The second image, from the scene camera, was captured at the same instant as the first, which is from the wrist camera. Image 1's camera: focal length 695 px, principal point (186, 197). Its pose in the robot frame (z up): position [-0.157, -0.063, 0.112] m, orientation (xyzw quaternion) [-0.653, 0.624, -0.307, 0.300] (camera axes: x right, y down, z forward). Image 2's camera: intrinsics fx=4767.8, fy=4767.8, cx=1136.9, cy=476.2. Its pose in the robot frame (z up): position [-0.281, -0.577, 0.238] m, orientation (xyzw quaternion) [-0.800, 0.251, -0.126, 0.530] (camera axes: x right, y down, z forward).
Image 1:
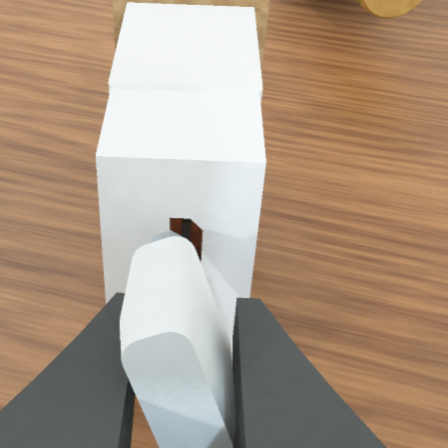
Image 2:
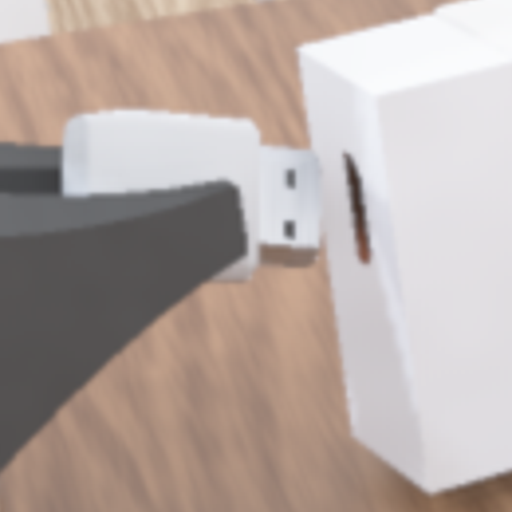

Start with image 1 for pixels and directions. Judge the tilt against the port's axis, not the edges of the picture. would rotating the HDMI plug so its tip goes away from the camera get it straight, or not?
no
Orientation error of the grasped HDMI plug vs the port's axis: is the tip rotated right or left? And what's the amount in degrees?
0°
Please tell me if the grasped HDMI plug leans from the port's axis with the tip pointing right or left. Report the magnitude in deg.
0°
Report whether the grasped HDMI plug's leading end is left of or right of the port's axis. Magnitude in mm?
left, 0.1 mm
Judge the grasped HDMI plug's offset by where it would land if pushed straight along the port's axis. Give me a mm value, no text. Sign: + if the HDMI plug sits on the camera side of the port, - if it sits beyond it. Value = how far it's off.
1.7
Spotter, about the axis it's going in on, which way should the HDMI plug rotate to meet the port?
Clockwise
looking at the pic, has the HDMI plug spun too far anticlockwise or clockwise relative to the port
anticlockwise
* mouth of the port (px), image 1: (185, 254)
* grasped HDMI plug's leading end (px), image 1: (183, 272)
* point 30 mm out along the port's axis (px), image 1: (177, 431)
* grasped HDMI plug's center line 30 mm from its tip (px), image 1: (178, 401)
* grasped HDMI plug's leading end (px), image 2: (314, 209)
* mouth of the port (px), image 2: (358, 210)
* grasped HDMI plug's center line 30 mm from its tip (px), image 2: (80, 189)
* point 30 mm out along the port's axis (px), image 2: (125, 272)
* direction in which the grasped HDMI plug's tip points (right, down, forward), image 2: [0.81, 0.05, 0.58]
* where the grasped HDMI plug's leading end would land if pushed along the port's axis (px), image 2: (356, 197)
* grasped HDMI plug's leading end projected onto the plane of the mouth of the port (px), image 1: (185, 246)
